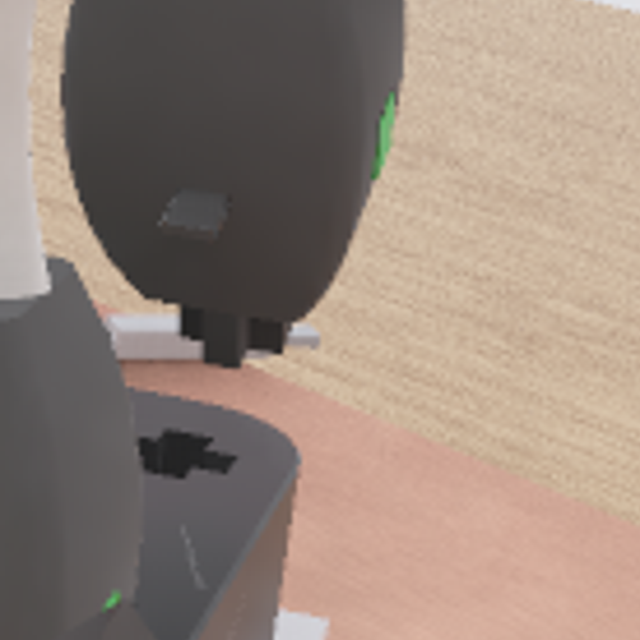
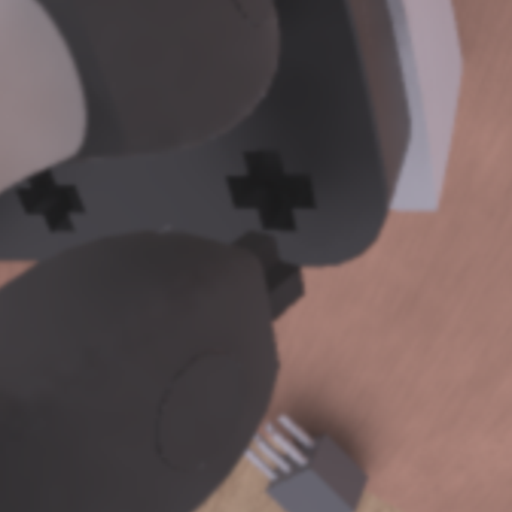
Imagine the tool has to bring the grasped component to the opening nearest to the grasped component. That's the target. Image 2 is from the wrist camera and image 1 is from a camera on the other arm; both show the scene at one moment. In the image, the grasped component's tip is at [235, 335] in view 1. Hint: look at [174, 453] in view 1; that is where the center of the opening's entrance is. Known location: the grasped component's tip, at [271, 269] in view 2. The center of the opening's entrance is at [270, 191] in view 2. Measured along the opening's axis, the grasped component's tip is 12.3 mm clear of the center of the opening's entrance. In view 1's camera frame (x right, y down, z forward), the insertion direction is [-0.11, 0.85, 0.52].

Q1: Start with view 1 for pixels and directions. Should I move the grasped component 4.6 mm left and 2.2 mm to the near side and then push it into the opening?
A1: No. Tilt the grasped component's tail end 6° right and 20° to the far side, pivoting on its tip. Then make that move, and slide it straight in.

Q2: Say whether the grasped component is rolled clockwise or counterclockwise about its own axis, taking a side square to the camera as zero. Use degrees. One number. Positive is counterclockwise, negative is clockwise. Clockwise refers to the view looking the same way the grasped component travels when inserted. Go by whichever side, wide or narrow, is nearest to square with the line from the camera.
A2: -15

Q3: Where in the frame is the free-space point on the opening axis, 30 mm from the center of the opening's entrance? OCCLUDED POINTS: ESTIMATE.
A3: [209, 154]

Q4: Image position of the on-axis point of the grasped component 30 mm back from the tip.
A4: [236, 60]

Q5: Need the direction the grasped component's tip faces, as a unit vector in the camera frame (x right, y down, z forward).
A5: [0.01, 0.63, 0.78]

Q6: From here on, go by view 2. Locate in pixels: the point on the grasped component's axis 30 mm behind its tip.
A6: [87, 409]

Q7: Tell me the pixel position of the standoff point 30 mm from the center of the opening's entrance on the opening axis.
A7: [185, 330]

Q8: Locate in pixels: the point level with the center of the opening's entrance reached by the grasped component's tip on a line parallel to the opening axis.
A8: [298, 218]

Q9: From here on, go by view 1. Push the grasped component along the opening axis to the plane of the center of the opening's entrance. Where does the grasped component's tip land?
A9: [220, 450]

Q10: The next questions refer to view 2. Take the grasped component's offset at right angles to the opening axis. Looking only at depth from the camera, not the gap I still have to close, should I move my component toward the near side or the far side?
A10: Toward the near side.

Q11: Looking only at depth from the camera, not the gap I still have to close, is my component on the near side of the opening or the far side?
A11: It's on the far side.
